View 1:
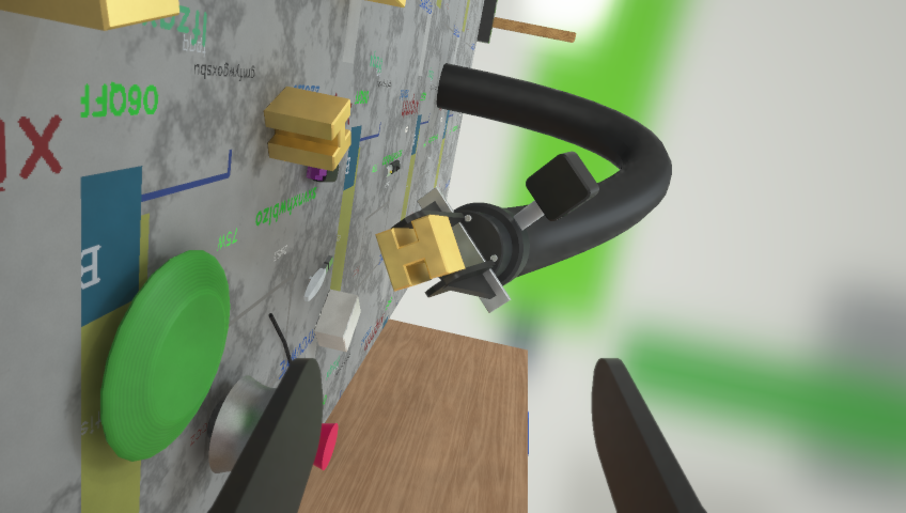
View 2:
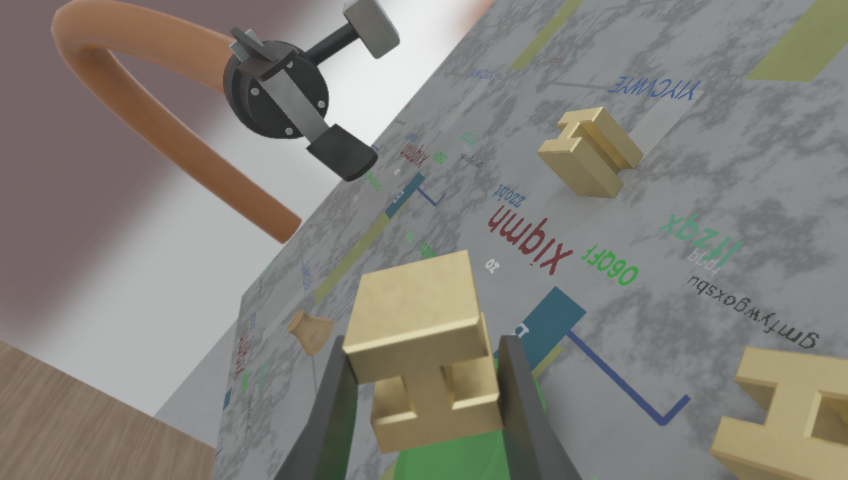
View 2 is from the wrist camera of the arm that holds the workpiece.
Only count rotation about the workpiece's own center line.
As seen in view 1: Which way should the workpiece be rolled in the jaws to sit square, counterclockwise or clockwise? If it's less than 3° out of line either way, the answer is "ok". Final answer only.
Counterclockwise

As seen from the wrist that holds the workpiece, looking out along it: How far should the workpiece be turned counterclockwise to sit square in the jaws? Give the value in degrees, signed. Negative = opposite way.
-15

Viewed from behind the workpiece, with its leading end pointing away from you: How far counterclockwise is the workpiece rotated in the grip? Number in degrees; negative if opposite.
15
